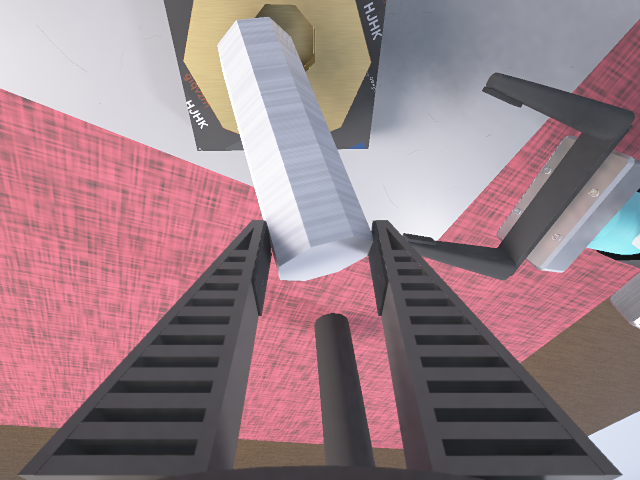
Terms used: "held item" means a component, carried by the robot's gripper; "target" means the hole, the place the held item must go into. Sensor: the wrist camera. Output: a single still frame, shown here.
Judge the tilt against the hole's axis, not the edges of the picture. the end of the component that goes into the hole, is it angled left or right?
left

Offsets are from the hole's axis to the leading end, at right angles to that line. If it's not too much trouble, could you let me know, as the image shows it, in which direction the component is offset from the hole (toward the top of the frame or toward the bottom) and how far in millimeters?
Toward the bottom of the frame, 1.6 mm

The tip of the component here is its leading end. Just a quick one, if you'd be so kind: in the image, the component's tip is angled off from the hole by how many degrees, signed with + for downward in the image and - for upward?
-27°

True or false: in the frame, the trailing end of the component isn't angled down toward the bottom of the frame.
False

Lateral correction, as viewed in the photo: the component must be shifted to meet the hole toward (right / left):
Right
